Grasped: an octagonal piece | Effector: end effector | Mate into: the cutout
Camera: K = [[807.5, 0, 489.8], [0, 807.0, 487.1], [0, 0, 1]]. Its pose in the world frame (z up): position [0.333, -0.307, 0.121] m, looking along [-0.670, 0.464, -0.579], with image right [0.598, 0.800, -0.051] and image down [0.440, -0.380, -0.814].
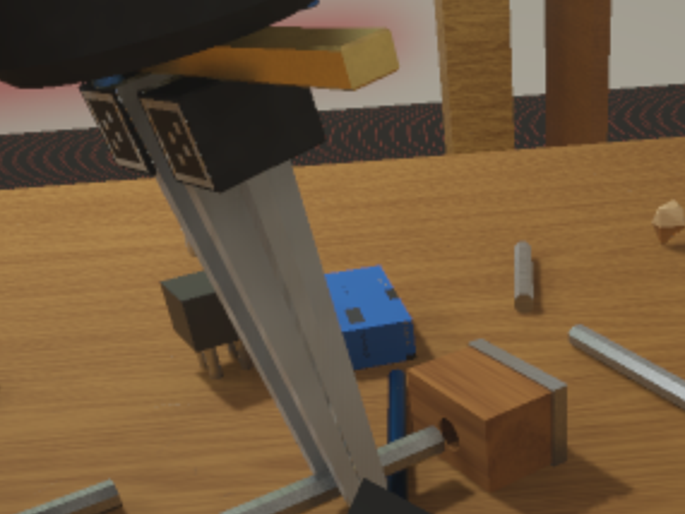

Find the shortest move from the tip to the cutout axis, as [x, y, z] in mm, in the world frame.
[0.0, 0.0, 0.0]

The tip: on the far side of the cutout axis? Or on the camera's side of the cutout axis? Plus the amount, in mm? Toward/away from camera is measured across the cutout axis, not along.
0 mm

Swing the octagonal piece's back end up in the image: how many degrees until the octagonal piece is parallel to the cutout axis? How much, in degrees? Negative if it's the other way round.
0
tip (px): [437, 439]
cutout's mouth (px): [448, 434]
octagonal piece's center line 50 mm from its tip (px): [281, 505]
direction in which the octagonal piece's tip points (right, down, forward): [0.80, -0.38, 0.46]
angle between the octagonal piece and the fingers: 80°
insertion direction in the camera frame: [0.80, -0.38, 0.46]
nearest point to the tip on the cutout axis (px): [437, 439]
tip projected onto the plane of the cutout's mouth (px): [448, 434]
